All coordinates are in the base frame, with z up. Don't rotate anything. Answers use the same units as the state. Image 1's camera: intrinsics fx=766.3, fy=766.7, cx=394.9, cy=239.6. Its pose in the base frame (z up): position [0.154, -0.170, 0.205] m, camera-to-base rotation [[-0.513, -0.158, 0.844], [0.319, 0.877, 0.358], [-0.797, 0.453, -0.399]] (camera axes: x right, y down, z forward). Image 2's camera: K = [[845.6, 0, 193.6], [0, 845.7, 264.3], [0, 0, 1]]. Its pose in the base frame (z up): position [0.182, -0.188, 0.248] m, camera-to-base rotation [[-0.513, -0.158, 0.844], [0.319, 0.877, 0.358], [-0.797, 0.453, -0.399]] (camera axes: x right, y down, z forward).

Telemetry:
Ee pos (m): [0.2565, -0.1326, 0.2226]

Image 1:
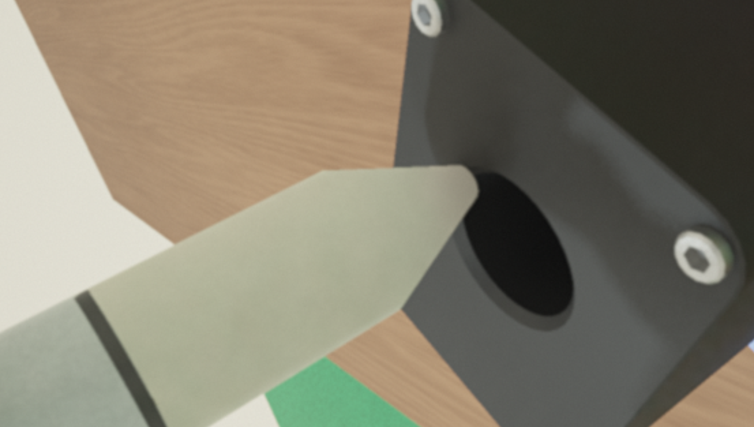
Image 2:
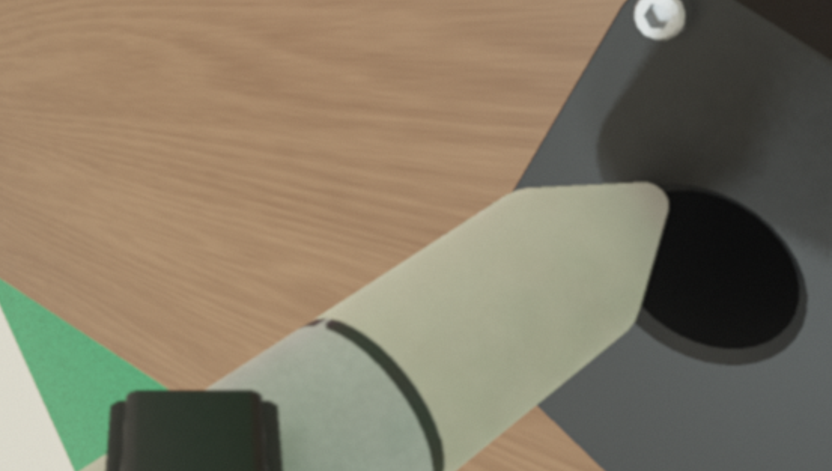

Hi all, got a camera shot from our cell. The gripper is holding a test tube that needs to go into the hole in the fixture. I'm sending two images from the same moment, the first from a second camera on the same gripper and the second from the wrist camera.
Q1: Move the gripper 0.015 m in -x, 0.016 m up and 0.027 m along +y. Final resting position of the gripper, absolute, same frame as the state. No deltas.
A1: [0.2415, -0.1056, 0.2386]
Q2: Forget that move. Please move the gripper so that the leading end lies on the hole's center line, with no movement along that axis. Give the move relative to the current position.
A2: [-0.0052, 0.0116, 0.0000]
